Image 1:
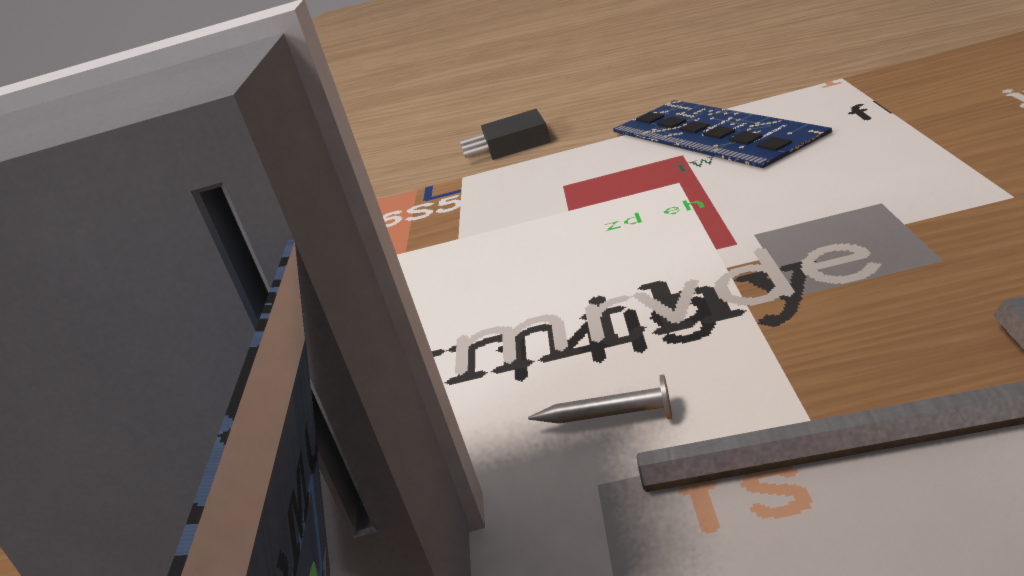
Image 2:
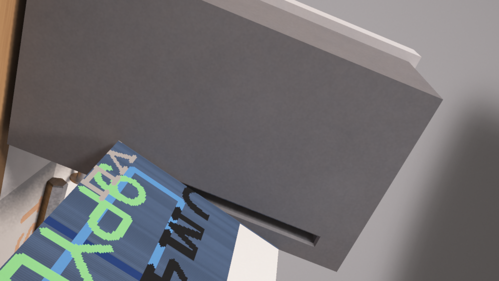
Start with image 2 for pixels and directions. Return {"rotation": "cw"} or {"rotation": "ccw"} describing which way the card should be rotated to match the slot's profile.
{"rotation": "ccw"}
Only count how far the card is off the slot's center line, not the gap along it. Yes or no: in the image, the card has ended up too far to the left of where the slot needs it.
Yes
